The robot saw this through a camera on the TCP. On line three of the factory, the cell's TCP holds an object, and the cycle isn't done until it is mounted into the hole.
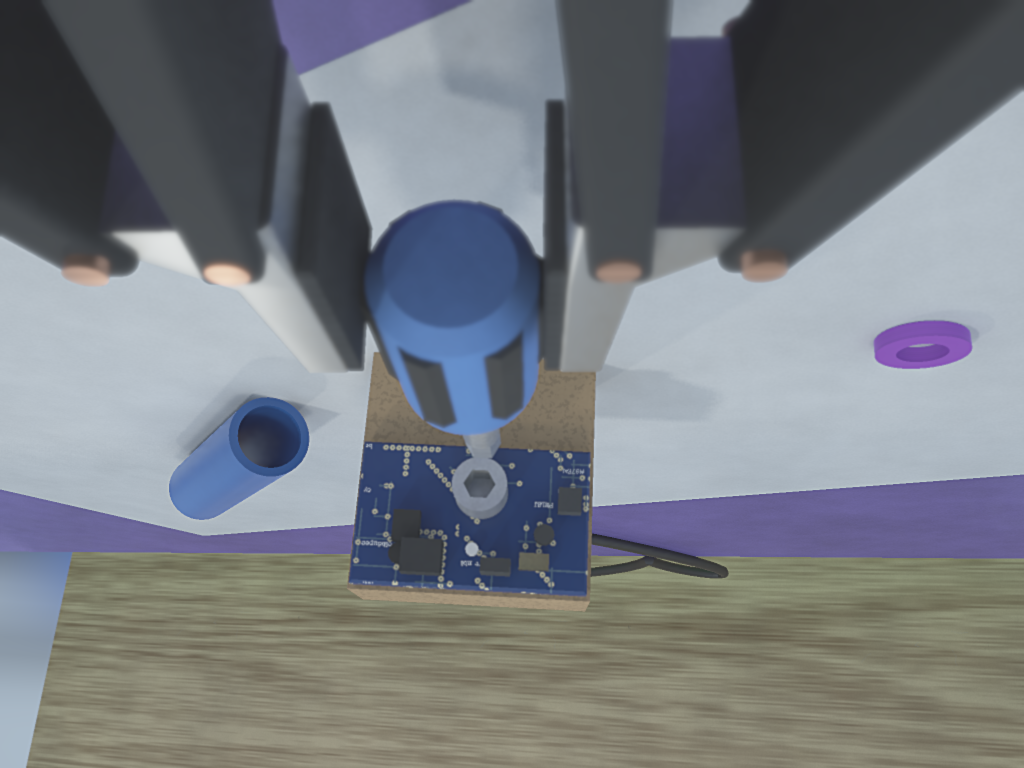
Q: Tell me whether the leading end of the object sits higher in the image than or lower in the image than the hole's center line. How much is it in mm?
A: 0 mm
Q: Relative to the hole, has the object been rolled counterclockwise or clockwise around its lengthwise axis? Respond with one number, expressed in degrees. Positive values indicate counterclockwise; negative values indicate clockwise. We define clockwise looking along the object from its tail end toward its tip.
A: 2.9
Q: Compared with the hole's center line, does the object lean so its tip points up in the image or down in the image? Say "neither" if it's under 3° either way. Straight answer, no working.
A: neither
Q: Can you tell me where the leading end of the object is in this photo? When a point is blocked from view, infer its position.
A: [483, 443]
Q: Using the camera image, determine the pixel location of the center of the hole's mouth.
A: [479, 483]
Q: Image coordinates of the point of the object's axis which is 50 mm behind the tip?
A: [468, 365]
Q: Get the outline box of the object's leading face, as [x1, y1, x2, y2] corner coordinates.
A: [469, 431, 497, 456]
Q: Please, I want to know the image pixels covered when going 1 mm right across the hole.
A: 3.7
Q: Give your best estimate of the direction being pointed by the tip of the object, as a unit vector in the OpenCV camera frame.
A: [0.02, 0.34, 0.94]
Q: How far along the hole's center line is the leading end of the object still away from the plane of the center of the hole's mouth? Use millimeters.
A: Unclear when looking along the axis: about 34 to 60 mm. A side view would help.
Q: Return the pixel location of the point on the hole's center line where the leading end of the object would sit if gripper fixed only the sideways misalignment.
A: [469, 443]
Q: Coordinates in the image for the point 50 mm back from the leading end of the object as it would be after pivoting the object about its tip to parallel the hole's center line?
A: [468, 365]
